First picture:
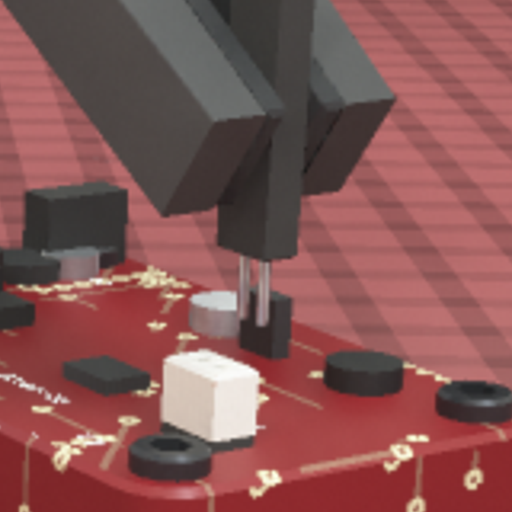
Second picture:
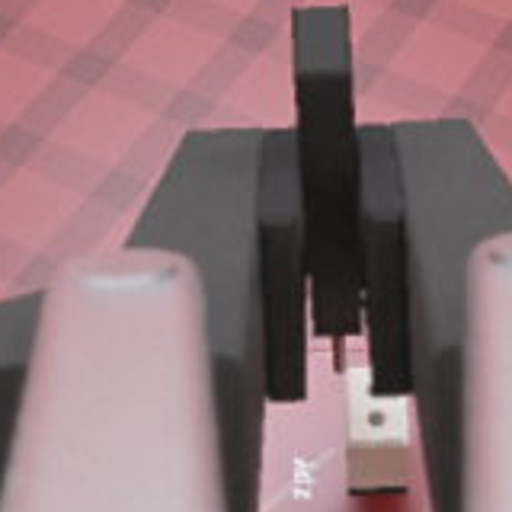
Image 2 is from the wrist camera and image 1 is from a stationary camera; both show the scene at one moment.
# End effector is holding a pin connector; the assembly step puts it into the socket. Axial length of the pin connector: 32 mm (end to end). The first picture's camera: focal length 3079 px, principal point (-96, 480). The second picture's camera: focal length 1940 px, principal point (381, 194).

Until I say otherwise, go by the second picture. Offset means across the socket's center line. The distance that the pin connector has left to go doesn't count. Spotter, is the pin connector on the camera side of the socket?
No
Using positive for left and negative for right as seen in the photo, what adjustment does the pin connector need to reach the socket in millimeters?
-2.5 mm
